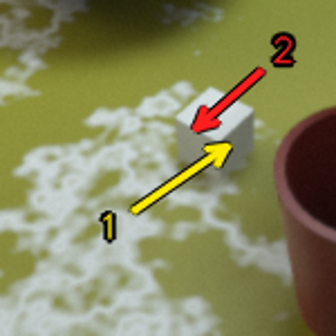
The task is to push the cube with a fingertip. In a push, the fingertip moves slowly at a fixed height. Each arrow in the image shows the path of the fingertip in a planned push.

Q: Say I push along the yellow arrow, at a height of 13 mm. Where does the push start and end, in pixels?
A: From (134, 210) to (227, 146)

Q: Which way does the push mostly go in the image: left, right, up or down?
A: right

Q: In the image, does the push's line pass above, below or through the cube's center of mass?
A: Below it

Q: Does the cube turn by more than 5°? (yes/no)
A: yes
